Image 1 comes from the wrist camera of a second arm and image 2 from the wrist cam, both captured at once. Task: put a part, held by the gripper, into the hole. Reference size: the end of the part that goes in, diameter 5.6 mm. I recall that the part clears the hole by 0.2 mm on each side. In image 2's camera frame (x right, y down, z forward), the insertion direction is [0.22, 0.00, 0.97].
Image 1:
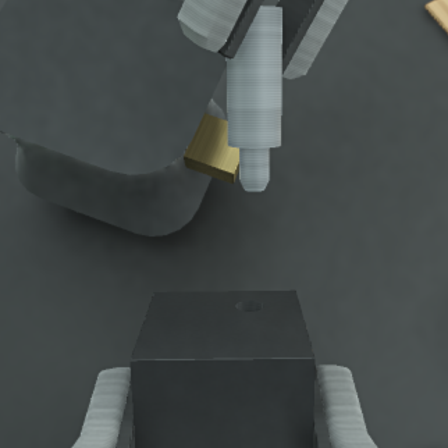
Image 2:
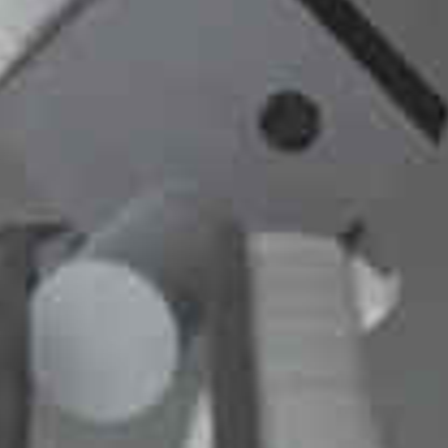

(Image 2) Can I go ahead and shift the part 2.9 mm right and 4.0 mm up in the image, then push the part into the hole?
Yes. It's already straight, so go ahead.
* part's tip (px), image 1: (254, 189)
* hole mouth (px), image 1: (249, 305)
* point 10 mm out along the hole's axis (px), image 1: (249, 260)
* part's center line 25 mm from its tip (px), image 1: (254, 53)
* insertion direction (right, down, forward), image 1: [0.01, 0.97, 0.25]
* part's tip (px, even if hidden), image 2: (204, 224)
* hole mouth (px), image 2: (290, 122)
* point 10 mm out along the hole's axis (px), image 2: (272, 141)
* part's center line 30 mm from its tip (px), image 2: (108, 329)
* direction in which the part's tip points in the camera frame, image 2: [0.22, 0.00, 0.97]
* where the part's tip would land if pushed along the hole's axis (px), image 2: (259, 163)
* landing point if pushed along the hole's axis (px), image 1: (254, 315)
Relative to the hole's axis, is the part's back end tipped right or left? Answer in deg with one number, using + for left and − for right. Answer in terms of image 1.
0
